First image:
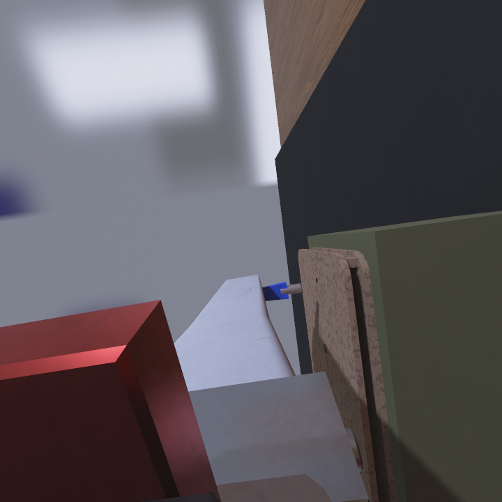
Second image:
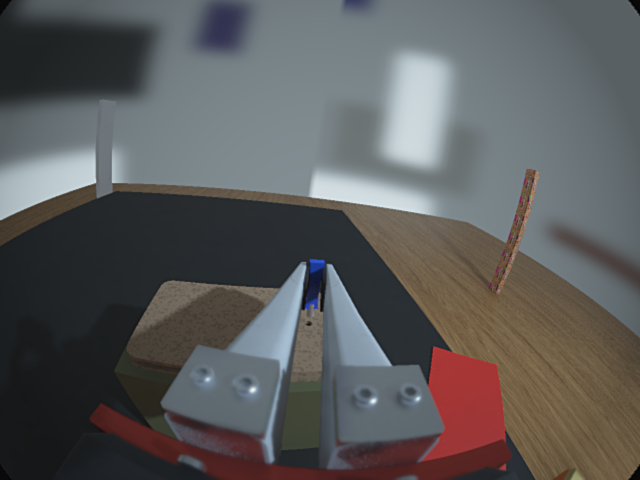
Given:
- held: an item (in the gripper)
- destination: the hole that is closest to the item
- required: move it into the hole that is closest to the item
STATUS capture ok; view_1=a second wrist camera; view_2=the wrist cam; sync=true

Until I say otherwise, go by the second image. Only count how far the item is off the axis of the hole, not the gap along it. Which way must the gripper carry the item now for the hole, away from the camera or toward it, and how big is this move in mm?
Away from the camera, 2 mm.
